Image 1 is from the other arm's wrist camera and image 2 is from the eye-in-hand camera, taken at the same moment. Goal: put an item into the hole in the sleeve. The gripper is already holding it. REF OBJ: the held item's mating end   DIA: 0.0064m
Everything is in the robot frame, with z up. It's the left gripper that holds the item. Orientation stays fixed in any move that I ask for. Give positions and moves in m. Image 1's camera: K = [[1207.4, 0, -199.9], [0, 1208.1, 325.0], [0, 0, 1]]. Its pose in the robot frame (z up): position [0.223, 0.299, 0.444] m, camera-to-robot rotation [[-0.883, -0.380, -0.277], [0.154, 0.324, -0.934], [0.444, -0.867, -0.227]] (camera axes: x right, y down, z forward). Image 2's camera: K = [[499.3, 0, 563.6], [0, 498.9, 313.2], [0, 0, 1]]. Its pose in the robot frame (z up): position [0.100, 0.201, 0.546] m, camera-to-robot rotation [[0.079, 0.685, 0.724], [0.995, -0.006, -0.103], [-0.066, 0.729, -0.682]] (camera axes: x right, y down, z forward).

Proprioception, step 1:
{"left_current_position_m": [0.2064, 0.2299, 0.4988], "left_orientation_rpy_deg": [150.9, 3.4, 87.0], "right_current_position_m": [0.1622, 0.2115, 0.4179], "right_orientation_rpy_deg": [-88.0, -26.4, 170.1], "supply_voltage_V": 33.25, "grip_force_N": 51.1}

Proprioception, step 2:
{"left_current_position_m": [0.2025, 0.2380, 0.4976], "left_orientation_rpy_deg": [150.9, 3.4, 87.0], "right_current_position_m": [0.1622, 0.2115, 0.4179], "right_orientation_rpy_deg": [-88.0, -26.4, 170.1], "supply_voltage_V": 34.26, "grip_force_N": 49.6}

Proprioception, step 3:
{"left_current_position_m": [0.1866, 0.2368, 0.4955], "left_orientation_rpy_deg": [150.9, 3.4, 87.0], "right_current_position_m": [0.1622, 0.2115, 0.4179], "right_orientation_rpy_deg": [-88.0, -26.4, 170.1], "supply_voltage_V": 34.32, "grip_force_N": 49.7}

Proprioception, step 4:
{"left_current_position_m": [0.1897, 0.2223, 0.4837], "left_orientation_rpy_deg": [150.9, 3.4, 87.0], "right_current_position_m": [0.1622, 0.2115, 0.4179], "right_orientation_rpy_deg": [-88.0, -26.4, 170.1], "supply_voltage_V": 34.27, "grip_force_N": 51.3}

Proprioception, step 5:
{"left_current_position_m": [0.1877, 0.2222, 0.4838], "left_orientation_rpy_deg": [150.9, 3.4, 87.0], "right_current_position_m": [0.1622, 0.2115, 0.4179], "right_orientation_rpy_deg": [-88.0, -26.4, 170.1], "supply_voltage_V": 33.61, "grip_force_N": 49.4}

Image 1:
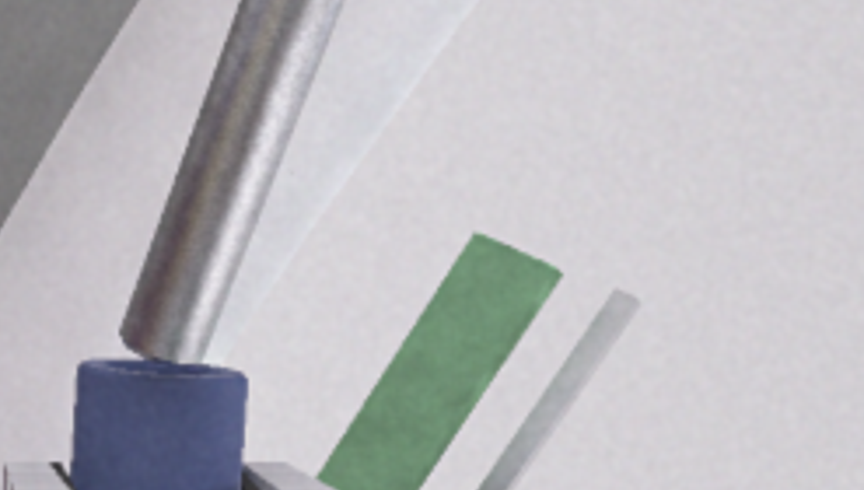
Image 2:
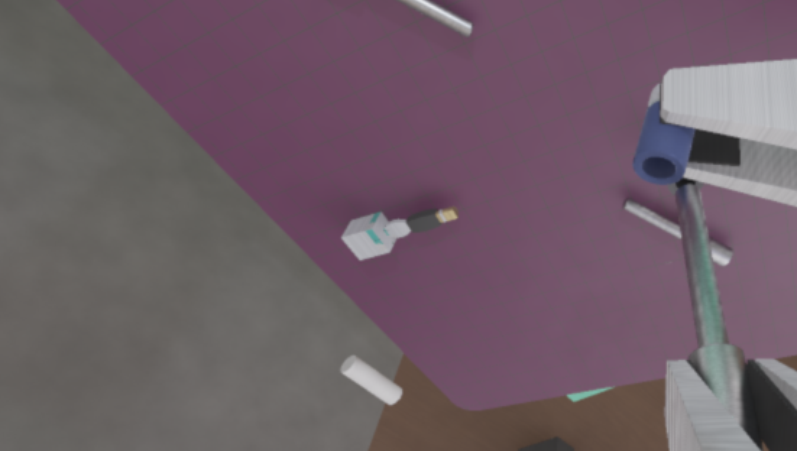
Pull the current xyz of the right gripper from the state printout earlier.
[0.1622, 0.2115, 0.4179]
